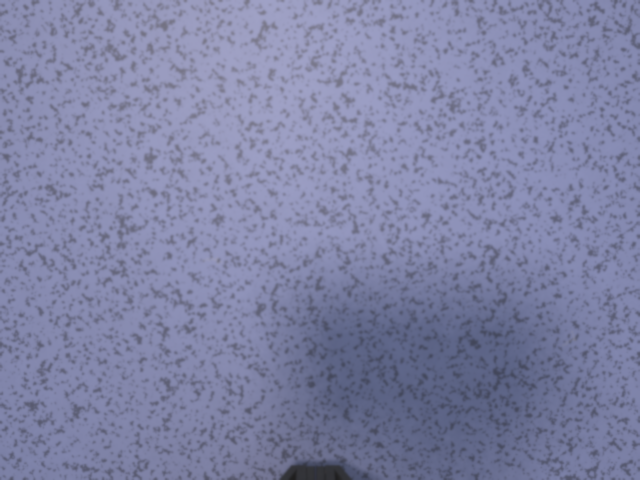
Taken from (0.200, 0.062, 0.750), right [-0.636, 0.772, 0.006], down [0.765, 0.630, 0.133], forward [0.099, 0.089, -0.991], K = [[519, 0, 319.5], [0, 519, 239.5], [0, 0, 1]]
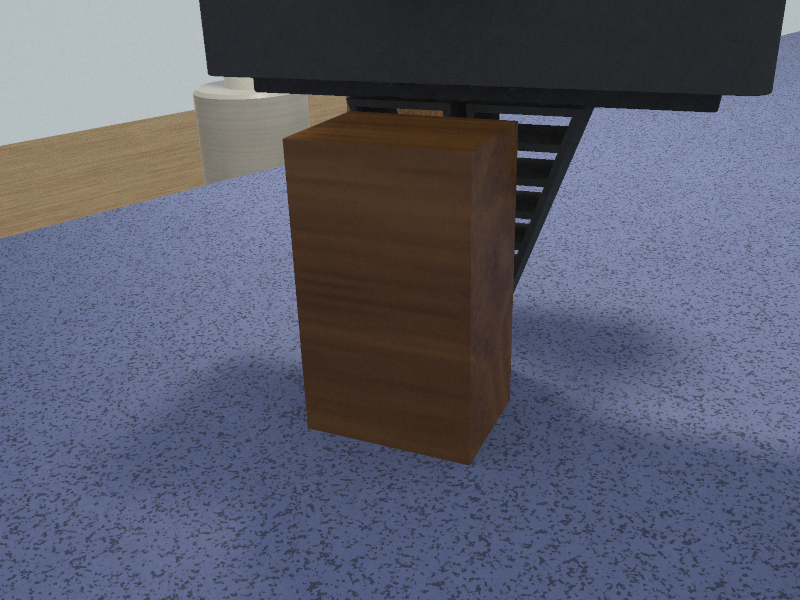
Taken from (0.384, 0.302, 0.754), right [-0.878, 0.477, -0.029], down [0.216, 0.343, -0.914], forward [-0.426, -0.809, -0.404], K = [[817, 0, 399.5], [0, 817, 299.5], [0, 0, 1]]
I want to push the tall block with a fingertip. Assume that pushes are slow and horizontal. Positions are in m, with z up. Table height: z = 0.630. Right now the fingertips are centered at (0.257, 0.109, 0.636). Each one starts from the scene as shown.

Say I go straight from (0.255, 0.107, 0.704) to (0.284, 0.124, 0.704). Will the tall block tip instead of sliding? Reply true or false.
true

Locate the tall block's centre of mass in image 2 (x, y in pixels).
(407, 282)

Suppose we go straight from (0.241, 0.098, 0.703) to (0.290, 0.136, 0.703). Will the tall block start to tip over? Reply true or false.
true
